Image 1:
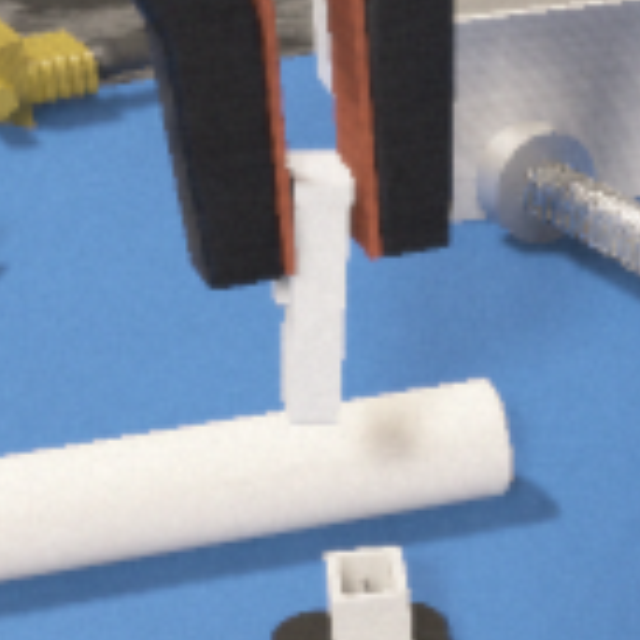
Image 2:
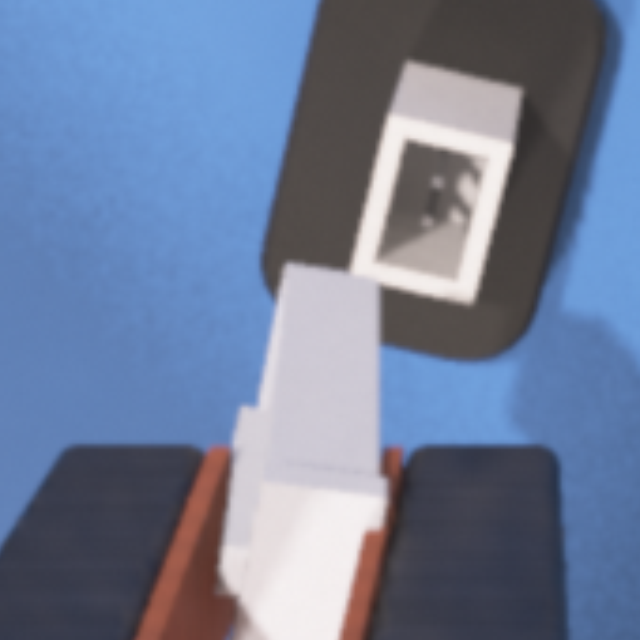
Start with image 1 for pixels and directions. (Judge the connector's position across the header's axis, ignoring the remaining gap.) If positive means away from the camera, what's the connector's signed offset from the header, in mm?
-1 mm
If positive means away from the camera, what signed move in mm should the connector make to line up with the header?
+1 mm
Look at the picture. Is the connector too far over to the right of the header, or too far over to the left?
left
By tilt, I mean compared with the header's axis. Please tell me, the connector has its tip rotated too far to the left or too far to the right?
Too far to the left.
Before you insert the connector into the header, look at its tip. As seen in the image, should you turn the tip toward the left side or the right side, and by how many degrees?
The right side, 6.7 degrees
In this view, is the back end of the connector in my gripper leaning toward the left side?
No
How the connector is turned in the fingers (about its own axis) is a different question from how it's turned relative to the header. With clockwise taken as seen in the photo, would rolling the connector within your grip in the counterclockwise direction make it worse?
No
